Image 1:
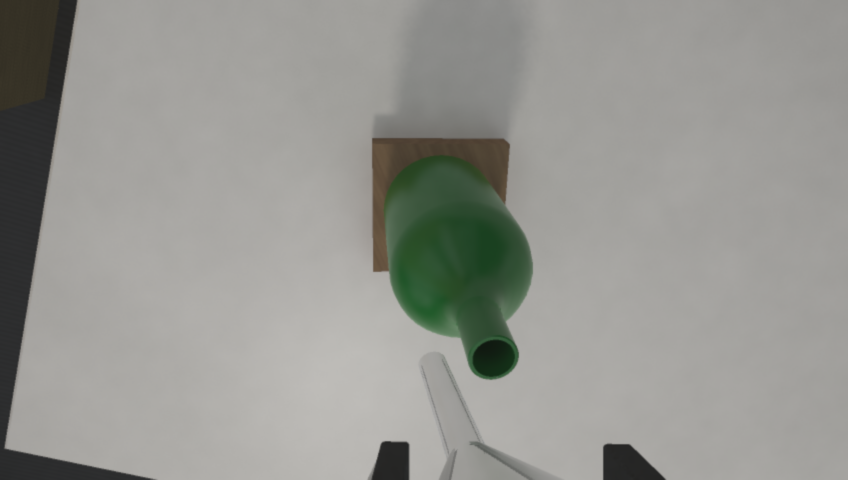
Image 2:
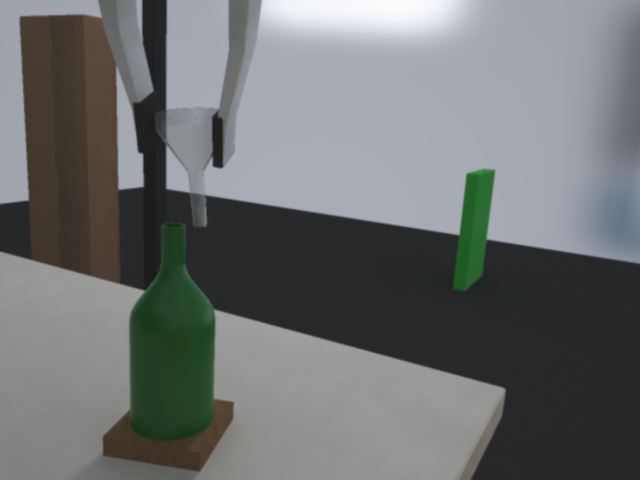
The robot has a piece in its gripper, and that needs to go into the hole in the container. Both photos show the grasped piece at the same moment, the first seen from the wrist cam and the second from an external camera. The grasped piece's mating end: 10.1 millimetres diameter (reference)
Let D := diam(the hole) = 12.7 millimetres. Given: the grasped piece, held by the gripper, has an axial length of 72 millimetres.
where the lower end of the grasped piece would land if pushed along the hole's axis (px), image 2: (200, 227)
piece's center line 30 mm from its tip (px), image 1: (461, 441)
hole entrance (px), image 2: (173, 225)
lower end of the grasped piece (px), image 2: (200, 226)

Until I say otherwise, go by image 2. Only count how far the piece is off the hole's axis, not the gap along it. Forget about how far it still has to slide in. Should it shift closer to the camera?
No
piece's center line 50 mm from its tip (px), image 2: (193, 148)
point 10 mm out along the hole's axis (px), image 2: (173, 210)

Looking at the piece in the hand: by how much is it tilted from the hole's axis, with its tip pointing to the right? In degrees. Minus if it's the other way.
5.2

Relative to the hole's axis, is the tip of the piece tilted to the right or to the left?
right

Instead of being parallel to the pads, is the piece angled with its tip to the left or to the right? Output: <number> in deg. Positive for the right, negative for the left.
14.4
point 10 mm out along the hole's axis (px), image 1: (500, 378)
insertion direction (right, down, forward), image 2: [-0.06, 0.97, 0.22]
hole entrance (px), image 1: (493, 358)
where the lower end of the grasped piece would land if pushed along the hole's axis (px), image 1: (431, 361)

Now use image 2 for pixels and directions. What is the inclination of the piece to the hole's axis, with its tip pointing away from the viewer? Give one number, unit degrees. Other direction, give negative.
-9.8
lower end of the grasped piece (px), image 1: (431, 362)
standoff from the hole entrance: 0.9 mm
